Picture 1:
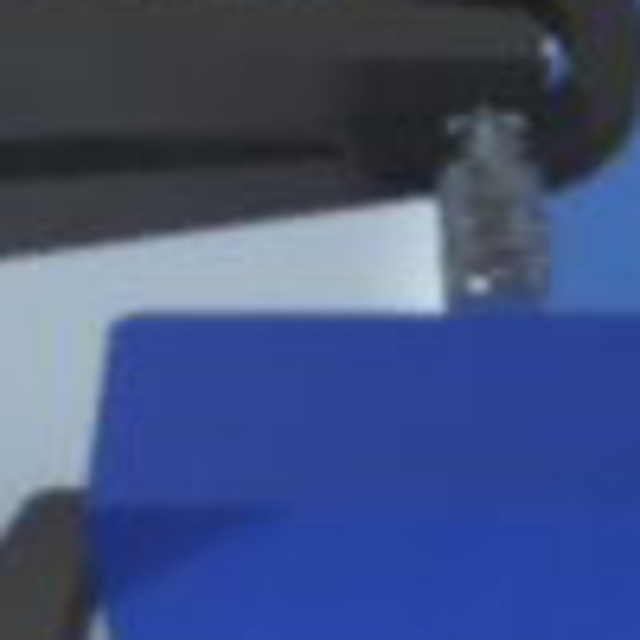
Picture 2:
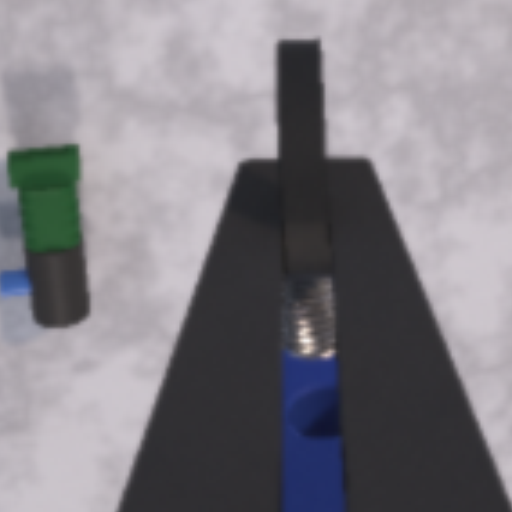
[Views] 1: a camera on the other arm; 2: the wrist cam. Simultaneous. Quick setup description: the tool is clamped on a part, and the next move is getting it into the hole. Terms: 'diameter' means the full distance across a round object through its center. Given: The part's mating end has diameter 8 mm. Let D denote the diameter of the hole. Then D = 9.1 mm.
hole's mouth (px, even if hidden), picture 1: (469, 408)
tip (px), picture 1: (497, 317)
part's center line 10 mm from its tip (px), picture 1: (490, 205)
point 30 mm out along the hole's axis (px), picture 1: (466, 98)
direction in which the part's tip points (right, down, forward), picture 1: [0.04, 0.81, -0.59]
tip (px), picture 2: (312, 339)
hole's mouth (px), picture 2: (326, 408)
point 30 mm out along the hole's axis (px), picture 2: (295, 187)
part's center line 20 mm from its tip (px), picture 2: (305, 193)
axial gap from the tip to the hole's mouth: 8.5 mm
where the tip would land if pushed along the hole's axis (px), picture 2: (321, 398)
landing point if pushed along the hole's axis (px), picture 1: (499, 413)
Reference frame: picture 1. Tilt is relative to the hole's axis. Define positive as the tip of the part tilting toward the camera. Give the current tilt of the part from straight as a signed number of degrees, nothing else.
-4
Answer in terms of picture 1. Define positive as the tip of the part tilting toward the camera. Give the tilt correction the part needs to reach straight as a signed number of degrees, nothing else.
4
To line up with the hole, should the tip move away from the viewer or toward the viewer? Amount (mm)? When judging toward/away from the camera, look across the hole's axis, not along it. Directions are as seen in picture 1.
toward, 0.6 mm
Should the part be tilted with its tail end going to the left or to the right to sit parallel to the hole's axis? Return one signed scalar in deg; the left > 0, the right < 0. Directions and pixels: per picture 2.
4
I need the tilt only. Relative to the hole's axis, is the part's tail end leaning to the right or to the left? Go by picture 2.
right
